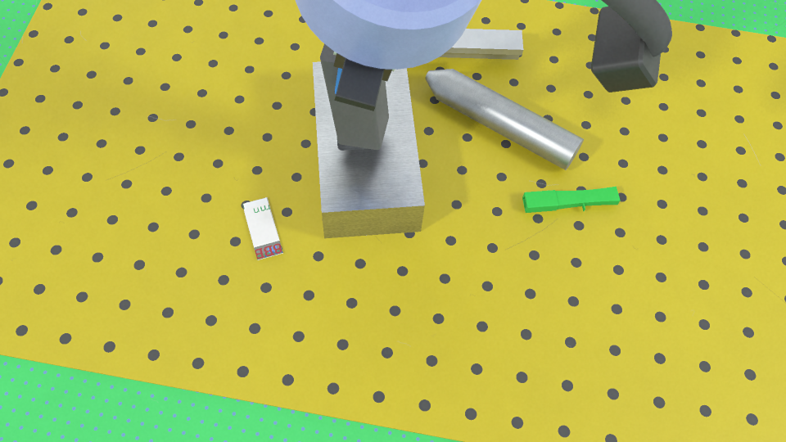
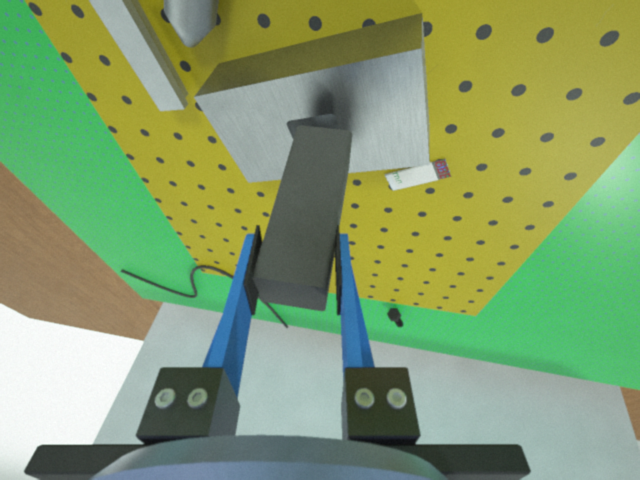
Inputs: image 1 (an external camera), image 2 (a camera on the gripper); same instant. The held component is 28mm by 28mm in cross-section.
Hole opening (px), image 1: (358, 131)
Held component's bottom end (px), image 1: (363, 129)
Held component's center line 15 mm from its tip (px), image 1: (361, 115)
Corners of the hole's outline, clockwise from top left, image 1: (335, 114), (377, 112), (381, 148), (337, 150)
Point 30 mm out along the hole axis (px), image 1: (357, 103)
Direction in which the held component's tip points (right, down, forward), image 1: [0.06, 0.46, 0.89]
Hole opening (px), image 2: (317, 139)
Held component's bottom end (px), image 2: (324, 148)
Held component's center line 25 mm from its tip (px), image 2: (315, 185)
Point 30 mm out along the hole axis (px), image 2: (305, 176)
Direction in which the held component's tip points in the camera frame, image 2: [0.16, -0.85, 0.51]
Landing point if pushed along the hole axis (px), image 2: (328, 132)
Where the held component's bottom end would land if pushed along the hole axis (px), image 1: (363, 140)
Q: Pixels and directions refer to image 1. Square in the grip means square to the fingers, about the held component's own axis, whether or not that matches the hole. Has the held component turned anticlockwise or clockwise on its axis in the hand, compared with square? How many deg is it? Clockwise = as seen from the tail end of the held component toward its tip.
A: 0 degrees
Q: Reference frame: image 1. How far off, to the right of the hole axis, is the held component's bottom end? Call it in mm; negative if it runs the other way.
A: 3.5
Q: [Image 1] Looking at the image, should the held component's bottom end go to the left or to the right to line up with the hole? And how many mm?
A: Left, 3.5 mm
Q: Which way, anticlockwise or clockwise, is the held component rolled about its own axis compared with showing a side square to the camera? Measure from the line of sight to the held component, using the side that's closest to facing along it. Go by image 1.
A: Clockwise
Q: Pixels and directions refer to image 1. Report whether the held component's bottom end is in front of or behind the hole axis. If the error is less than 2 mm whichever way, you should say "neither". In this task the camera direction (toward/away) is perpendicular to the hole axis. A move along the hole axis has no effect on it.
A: In front
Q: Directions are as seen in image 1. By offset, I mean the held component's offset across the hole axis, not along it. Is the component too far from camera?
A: No
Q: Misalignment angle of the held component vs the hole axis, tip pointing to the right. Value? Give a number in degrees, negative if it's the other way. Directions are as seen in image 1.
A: 5
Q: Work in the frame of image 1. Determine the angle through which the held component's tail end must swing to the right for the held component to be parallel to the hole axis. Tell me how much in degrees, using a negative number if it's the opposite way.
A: 5
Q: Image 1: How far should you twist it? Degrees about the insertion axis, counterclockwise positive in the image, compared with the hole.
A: +18
